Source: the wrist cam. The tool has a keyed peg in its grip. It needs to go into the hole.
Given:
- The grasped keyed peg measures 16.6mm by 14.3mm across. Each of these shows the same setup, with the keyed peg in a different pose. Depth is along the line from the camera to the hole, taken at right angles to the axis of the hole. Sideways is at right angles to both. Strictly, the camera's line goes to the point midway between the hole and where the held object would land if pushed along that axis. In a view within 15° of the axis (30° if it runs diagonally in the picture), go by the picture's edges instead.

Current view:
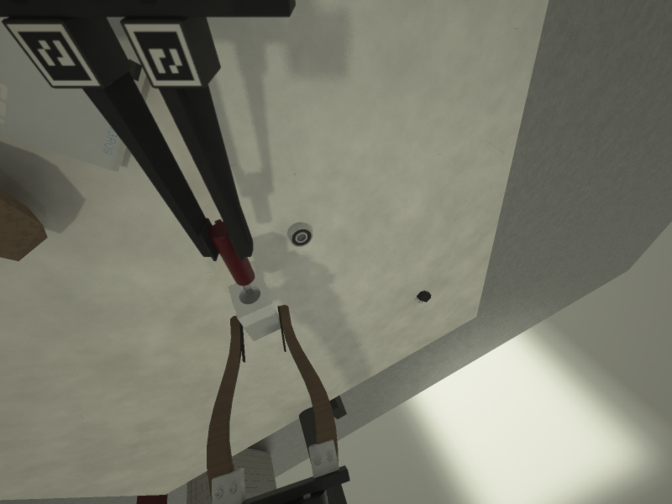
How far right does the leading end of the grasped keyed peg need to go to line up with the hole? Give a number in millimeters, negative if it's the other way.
-2.6
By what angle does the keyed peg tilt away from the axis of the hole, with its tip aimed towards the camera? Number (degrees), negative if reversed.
0.0
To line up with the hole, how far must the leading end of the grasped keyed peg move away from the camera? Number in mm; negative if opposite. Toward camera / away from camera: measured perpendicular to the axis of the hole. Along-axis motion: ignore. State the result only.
-1.4
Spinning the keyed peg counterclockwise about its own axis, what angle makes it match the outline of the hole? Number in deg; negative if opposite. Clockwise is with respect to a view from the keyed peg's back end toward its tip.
-1.0
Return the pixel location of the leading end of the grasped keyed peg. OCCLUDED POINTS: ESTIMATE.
(245, 278)
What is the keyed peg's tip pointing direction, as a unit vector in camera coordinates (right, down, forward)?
[0.00, 0.62, 0.78]
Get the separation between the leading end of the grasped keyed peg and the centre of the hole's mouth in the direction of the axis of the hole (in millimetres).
19.9 mm

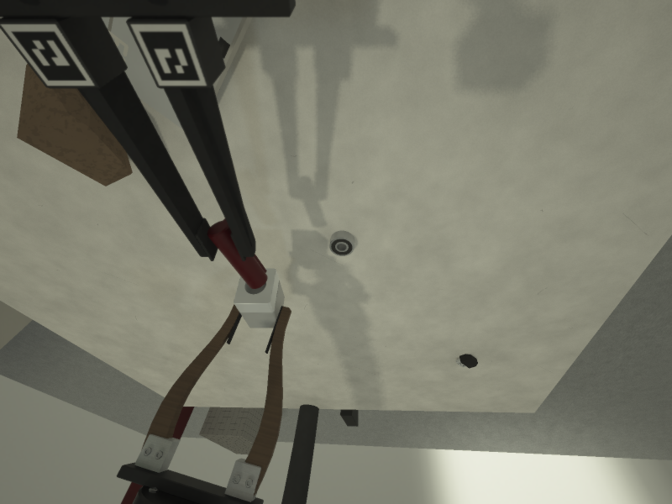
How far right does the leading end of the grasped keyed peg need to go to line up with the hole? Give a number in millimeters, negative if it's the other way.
-3.1
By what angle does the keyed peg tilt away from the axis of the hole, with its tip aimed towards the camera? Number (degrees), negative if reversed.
13.9
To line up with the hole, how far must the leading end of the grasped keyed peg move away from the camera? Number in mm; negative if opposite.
9.4
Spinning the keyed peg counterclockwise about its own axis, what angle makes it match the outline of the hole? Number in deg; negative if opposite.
20.1
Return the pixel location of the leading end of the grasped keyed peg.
(258, 281)
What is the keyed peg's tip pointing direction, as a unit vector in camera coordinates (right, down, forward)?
[0.27, 0.69, 0.67]
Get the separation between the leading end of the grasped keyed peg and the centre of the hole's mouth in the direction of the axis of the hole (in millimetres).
15.3 mm
